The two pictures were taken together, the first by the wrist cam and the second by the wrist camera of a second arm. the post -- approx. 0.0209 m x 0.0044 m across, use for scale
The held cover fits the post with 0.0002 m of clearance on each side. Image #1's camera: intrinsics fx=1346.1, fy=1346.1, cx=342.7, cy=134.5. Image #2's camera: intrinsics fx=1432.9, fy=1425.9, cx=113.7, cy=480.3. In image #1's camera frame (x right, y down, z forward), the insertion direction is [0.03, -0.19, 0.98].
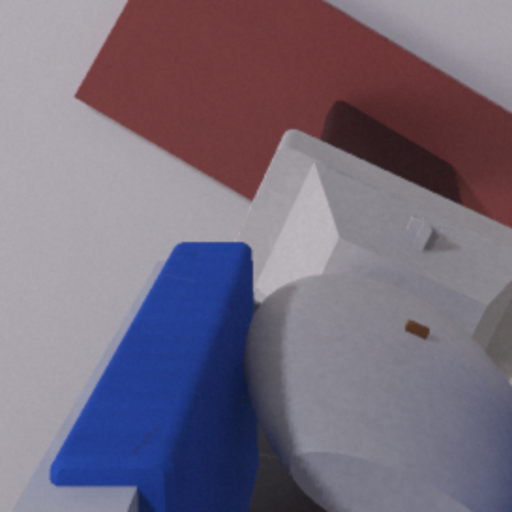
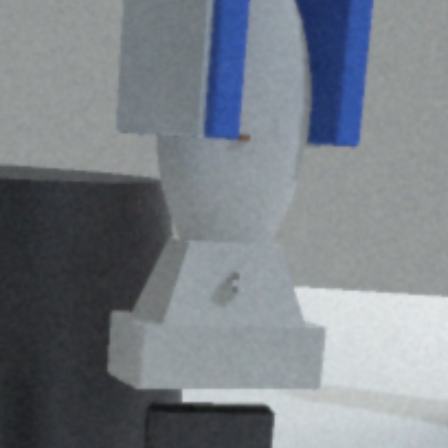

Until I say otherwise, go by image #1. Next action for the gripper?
Roll the held cover 5.9° clockwise, as seen from its rear end. Then push it straight on.
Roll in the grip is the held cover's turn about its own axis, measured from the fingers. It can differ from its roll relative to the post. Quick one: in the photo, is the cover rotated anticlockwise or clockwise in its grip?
It's rotated clockwise in its grip.
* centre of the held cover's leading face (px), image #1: [391, 247]
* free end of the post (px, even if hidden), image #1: [391, 238]
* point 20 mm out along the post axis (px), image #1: [392, 294]
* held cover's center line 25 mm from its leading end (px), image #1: [392, 323]
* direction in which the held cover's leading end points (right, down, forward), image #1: [0.03, -0.19, 0.98]
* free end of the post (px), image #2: [211, 403]
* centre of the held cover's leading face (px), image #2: [213, 381]
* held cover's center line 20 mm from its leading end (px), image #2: [223, 255]
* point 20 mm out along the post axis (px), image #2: [221, 279]
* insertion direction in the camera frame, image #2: [-0.06, 0.97, 0.24]
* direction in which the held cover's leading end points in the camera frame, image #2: [-0.06, 0.97, 0.24]
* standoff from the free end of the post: 3.7 mm
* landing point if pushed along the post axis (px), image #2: [211, 403]
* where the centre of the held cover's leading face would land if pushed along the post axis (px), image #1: [391, 237]
